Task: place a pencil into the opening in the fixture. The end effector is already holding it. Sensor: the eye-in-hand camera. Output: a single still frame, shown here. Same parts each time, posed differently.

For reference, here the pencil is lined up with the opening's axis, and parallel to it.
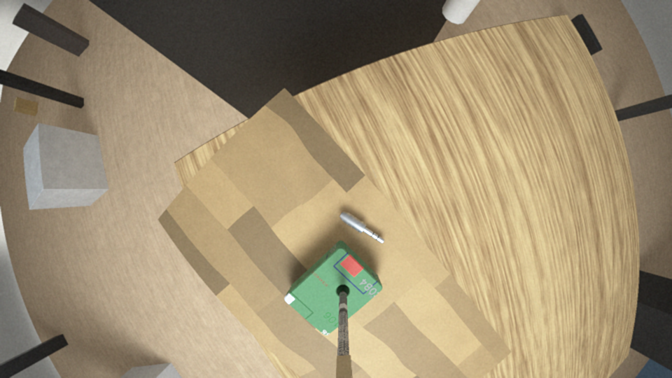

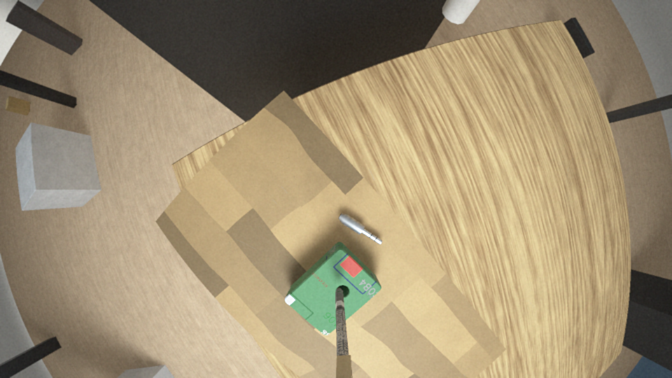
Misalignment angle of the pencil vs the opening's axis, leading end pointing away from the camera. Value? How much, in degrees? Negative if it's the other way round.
-2

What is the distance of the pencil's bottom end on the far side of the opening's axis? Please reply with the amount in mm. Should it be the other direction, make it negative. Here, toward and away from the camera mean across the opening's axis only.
-7.4

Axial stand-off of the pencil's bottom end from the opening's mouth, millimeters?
Unclear at this size: roughly 0 to 26 mm. A closer look would settle it.

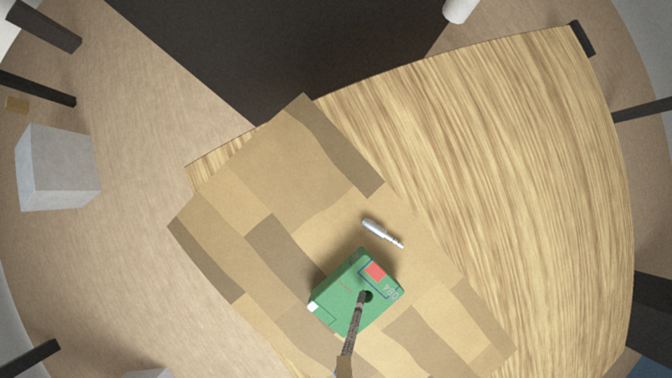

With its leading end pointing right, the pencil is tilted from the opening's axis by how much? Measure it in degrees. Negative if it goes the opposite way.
12

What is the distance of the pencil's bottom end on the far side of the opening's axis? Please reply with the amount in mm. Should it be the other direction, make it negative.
-10.7

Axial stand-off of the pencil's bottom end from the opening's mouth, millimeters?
Unclear at this size: roughly 0 to 23 mm. A closer look would settle it.

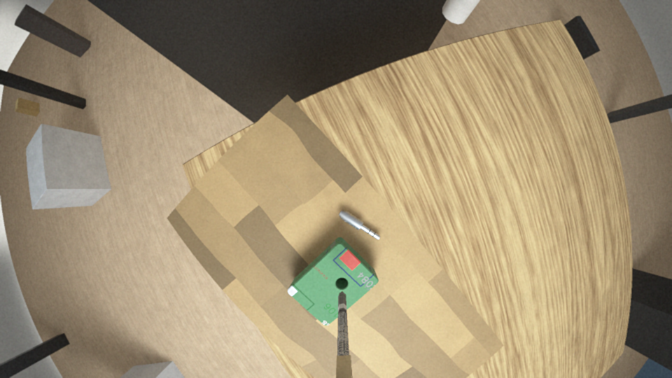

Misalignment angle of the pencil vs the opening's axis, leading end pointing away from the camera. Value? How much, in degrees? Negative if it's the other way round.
0

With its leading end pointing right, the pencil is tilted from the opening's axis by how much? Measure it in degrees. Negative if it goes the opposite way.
0

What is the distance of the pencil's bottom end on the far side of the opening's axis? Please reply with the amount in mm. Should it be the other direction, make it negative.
0.0

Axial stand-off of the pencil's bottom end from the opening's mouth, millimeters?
Unclear at this size: roughly 14 to 48 mm. A closer look would settle it.

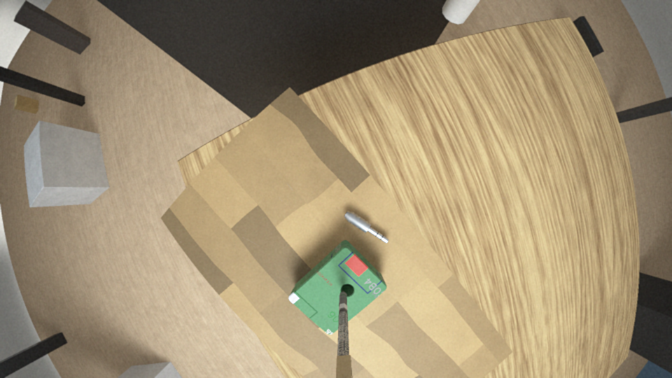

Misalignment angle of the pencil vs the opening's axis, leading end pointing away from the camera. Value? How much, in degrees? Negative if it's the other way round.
0

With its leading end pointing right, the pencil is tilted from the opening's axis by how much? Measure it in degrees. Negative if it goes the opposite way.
0

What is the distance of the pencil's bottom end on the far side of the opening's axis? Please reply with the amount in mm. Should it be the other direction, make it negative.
0.3

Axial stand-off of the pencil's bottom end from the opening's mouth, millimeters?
Unclear at this size: roughly 0 to 21 mm. A closer look would settle it.

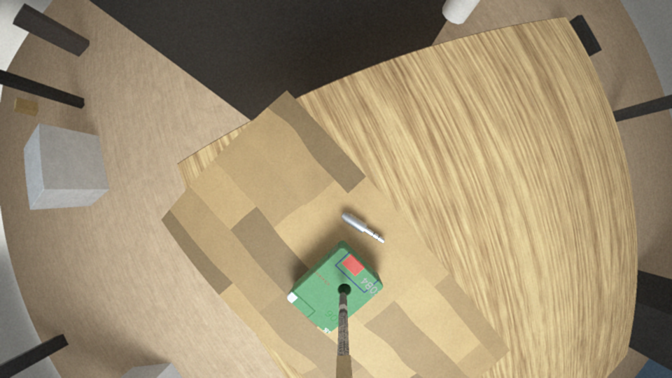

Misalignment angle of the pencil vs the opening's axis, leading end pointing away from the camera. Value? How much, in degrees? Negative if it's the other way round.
1

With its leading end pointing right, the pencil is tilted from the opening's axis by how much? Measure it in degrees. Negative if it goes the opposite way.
0

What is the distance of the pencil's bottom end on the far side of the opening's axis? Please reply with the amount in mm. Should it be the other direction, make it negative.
0.1

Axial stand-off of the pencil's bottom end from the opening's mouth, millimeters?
Unclear at this size: roughly 0 to 28 mm. A closer look would settle it.

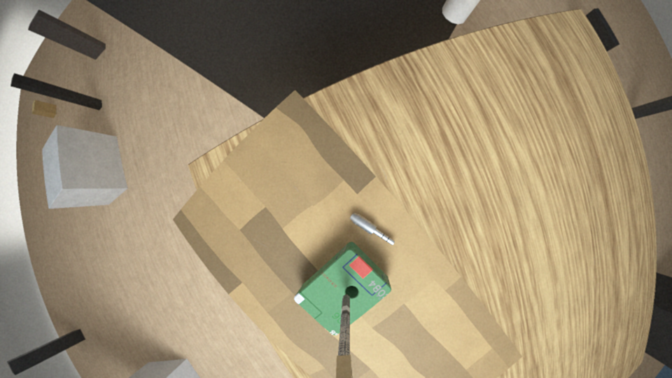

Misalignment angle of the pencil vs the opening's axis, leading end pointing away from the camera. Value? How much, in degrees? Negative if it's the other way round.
2

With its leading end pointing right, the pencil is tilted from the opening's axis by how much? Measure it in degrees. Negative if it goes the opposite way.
-3

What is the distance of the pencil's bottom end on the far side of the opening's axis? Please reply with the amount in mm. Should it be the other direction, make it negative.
2.5

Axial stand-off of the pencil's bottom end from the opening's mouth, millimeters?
Unclear at this size: roughly 0 to 23 mm. A closer look would settle it.

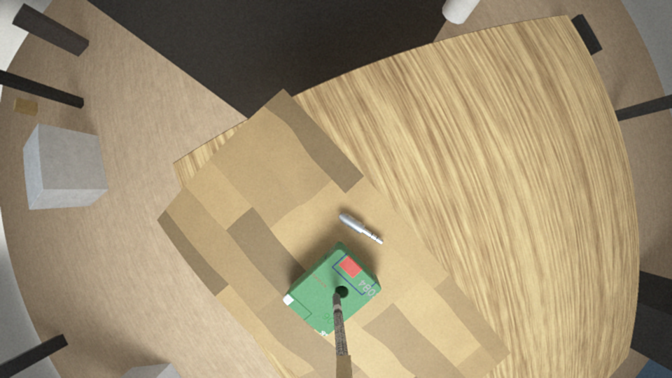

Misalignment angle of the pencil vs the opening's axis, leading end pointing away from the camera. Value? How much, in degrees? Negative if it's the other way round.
1

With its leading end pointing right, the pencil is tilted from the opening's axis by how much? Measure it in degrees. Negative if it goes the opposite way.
-4

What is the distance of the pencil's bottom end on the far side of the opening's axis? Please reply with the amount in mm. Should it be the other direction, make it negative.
0.8

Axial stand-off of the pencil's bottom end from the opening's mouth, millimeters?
Unclear at this size: roughly 0 to 20 mm. A closer look would settle it.
